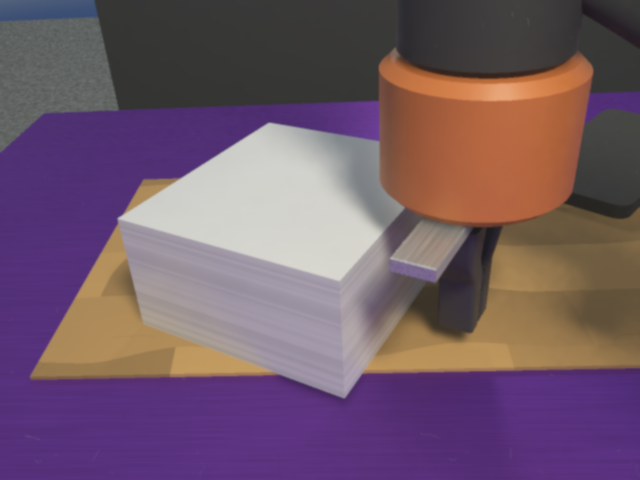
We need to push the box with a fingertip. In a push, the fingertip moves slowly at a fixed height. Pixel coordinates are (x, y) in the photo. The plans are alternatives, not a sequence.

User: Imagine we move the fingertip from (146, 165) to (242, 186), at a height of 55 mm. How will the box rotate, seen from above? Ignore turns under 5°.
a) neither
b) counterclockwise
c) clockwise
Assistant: a

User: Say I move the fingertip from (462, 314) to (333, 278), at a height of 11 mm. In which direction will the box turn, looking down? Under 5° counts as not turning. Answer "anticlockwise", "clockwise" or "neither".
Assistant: neither

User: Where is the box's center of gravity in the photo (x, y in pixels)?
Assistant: (300, 237)

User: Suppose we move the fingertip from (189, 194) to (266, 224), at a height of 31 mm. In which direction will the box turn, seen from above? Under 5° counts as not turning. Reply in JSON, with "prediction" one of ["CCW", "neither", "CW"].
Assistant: {"prediction": "neither"}

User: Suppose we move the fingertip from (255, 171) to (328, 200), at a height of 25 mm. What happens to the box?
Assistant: It slides, and turns clockwise by about 20° (seen from above).

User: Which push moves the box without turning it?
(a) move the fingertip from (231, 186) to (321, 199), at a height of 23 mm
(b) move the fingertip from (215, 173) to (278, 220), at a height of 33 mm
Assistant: (b)

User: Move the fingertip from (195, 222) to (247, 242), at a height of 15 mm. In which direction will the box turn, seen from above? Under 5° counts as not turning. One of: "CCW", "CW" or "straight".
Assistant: straight

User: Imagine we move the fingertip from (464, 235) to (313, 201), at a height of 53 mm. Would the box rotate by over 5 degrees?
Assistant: No
